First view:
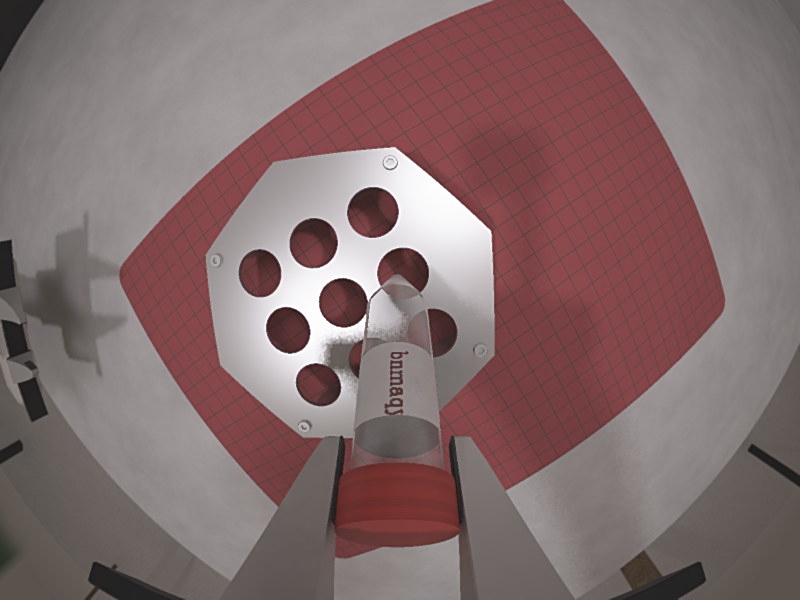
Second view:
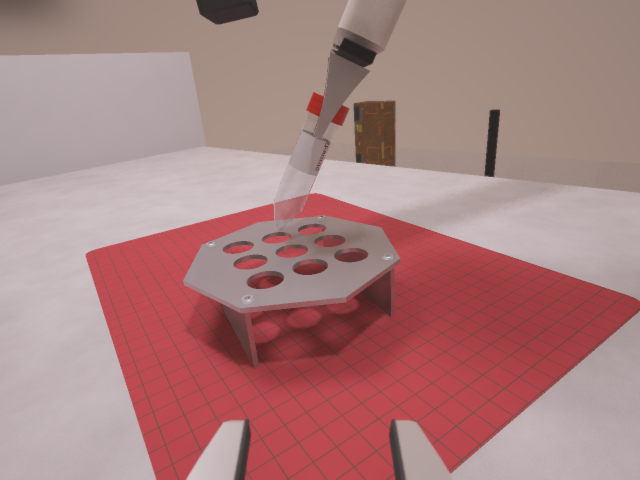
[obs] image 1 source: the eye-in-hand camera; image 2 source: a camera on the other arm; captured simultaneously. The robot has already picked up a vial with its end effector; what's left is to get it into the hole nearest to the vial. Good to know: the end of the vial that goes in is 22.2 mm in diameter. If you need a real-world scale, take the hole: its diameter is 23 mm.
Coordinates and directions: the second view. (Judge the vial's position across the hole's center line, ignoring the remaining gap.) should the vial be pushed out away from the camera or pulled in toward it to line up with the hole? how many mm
pushed out away from the camera, 2.7 mm

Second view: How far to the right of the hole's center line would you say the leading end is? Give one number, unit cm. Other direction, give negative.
0.18

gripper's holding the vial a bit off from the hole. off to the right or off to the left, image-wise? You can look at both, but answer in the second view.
to the right

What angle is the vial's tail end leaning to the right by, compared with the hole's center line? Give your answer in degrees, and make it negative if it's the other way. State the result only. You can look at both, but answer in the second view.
27.7

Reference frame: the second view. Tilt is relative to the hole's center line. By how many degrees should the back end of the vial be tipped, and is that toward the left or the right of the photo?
27.7°, toward the left.
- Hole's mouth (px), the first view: (403, 273)
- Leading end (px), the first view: (397, 280)
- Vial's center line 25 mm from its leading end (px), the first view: (397, 318)
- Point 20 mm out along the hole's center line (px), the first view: (402, 276)
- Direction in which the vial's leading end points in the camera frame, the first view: [0.00, -0.58, 0.82]
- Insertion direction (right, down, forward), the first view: [0.02, -0.13, 0.99]
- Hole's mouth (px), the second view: (276, 237)
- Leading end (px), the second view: (277, 228)
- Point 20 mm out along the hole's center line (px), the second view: (273, 212)
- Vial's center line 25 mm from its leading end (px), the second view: (290, 199)
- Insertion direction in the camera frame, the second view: [0.08, 0.92, 0.38]
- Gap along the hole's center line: 0.81 cm
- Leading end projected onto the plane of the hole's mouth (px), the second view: (279, 238)
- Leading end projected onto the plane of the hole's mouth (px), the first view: (397, 278)

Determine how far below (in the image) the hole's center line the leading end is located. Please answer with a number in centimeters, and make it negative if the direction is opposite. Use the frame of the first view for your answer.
0.22

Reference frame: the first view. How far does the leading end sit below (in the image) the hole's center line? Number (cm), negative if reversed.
0.22
